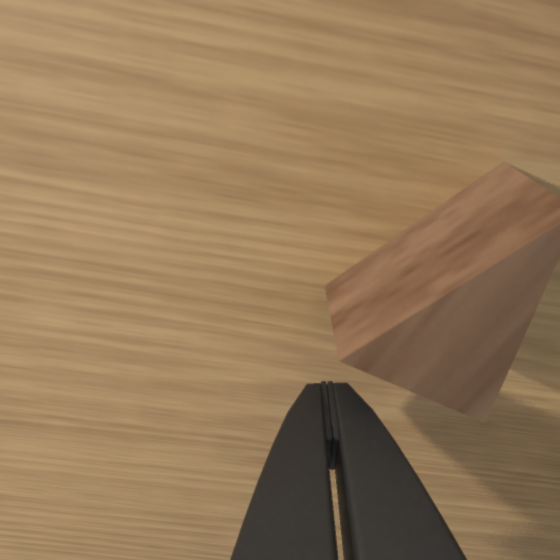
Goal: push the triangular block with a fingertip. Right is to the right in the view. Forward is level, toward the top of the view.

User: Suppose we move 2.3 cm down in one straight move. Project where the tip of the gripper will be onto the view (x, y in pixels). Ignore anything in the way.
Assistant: (317, 337)

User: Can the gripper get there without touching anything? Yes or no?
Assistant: No
